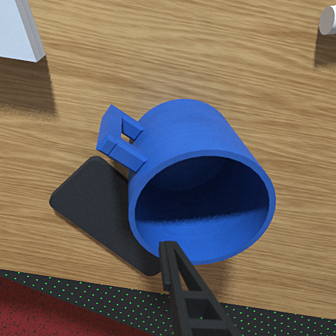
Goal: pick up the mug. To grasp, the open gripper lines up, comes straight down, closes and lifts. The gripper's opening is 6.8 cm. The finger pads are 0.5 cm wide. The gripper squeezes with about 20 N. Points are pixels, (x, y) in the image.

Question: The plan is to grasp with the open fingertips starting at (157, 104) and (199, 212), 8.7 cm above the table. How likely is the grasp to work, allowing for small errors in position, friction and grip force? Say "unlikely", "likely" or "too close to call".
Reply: unlikely
